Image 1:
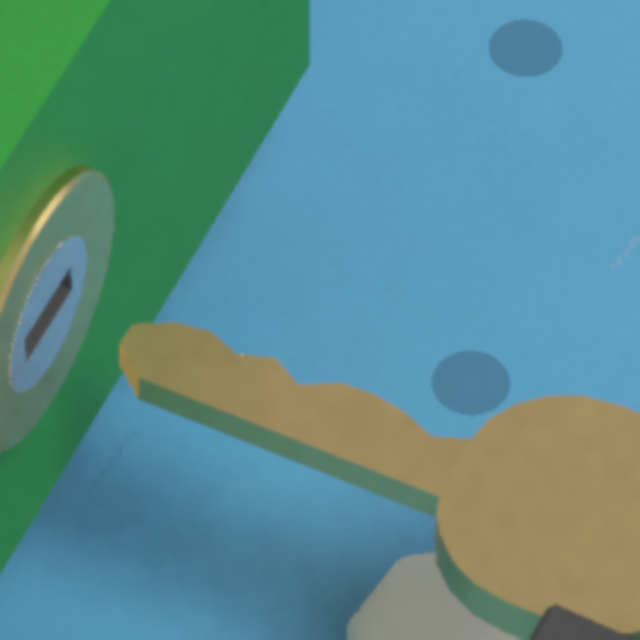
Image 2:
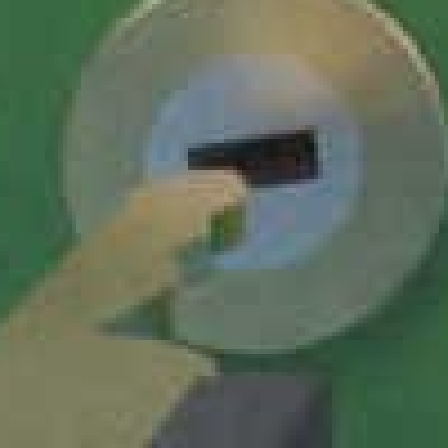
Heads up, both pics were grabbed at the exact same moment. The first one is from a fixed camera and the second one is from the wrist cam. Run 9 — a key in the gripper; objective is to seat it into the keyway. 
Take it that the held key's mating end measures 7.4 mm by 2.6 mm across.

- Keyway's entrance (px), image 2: [253, 163]
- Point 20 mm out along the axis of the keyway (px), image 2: [154, 273]
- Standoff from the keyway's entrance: 7.2 mm
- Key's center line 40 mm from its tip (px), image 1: [583, 524]
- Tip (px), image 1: [125, 344]
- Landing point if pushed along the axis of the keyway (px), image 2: [247, 154]
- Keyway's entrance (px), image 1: [48, 314]
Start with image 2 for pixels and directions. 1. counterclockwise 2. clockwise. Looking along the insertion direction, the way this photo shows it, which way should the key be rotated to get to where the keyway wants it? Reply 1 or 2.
1
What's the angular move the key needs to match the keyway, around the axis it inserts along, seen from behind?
7 degrees counterclockwise
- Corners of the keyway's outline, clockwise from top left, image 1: [70, 265], [71, 289], [25, 363], [23, 339]
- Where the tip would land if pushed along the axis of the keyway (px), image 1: [46, 312]
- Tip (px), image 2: [213, 191]
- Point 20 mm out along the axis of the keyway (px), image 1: [270, 402]
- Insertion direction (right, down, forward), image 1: [-0.90, -0.32, 0.29]
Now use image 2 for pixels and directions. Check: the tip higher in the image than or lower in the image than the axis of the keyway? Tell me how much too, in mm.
Higher, 0.5 mm
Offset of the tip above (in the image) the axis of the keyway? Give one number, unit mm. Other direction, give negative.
0.5
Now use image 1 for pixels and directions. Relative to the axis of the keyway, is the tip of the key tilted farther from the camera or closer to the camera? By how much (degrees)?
0 degrees
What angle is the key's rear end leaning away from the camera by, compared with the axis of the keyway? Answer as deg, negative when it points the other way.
0
